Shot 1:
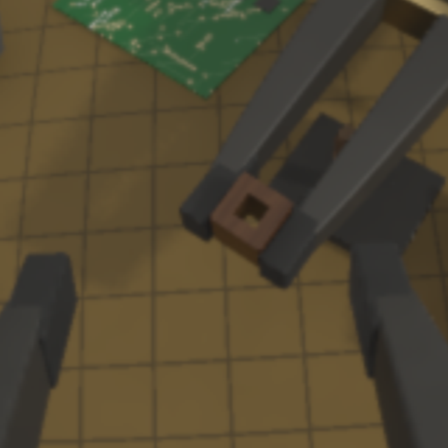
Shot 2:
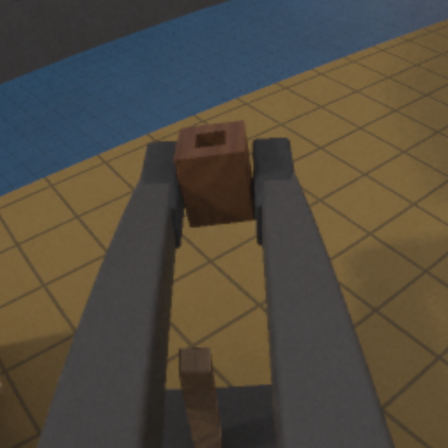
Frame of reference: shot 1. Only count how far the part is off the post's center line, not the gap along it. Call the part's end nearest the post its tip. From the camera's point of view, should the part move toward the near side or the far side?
Toward the far side.

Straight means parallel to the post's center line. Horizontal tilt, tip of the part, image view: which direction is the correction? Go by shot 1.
Right

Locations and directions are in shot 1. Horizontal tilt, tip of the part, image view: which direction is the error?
Left

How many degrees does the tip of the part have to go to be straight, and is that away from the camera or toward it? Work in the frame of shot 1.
8°, toward the camera

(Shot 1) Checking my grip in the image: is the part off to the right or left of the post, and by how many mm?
Left, 28 mm

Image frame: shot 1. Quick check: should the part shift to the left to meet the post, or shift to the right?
It should shift to the right.

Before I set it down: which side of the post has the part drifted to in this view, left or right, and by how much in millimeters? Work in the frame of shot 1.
Left, 28 millimeters
